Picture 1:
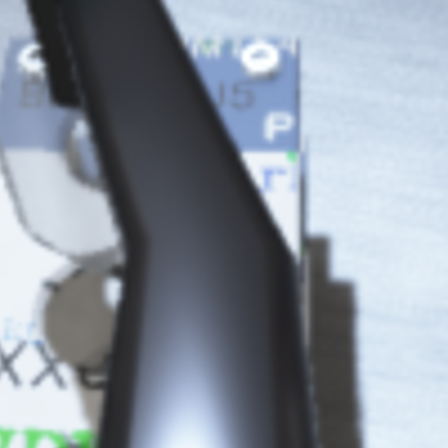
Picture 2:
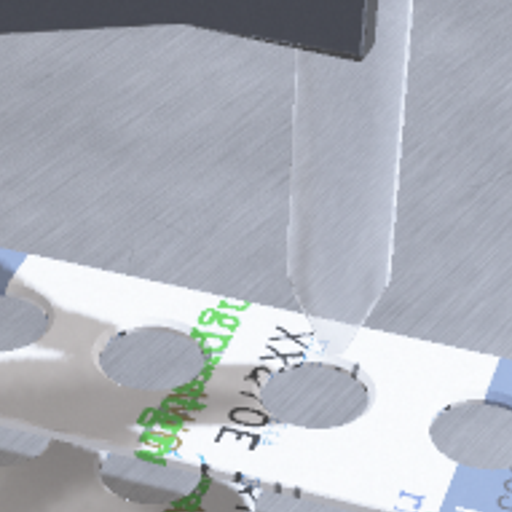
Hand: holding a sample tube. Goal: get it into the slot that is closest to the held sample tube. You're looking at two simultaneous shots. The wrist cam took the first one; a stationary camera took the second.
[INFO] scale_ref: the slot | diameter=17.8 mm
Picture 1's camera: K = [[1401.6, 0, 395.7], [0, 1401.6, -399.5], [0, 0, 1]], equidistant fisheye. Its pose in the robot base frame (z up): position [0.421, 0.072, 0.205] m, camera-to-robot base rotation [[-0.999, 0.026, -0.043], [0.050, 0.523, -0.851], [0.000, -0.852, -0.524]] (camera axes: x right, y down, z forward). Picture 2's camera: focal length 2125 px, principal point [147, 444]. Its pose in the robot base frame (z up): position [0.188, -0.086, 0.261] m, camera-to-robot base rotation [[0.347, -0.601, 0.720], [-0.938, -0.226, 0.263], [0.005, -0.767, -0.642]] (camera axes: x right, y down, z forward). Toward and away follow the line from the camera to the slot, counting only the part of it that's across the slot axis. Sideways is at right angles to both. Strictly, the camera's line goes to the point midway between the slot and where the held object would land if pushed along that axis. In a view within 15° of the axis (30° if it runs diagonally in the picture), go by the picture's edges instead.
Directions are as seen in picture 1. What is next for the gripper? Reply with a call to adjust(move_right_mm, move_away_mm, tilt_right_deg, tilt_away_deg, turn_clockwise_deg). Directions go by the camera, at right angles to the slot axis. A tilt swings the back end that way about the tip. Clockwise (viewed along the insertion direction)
adjust(-1.0, -2.4, 0, 1, 0)
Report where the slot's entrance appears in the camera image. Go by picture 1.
[108, 314]
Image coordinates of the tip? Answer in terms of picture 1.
[99, 259]
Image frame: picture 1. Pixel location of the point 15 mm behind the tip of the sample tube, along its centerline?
[80, 193]
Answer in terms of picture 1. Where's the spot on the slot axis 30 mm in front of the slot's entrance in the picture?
[68, 183]
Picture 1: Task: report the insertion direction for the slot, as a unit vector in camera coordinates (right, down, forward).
[0.00, 0.85, 0.52]
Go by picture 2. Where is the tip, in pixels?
[333, 348]
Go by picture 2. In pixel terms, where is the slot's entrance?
[314, 389]
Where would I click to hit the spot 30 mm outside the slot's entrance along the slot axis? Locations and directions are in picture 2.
[325, 237]
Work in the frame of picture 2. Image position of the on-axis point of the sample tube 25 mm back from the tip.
[341, 218]
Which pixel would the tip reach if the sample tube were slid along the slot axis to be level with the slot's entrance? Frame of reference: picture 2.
[330, 393]
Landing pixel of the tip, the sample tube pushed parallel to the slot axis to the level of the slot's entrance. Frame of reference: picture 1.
[111, 297]
